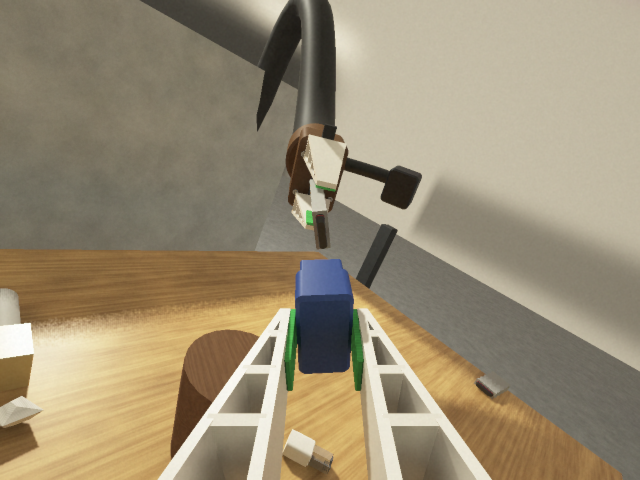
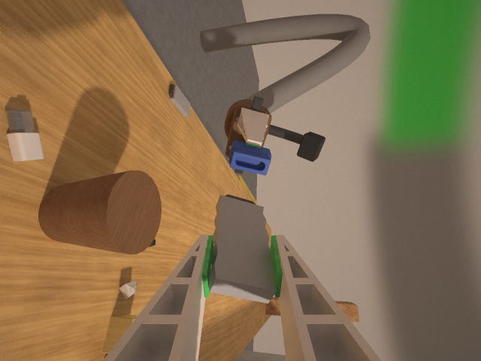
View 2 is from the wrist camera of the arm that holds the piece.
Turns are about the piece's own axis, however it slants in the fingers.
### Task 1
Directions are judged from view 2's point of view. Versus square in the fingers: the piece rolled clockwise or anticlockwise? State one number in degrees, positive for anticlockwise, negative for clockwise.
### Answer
-20
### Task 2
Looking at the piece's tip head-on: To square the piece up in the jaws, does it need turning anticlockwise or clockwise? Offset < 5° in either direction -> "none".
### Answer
Clockwise
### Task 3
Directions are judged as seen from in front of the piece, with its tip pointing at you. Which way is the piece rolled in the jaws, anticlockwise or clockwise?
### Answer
Anticlockwise
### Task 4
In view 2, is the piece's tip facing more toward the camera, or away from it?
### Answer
Away
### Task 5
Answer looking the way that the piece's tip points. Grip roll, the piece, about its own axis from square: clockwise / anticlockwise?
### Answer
Clockwise
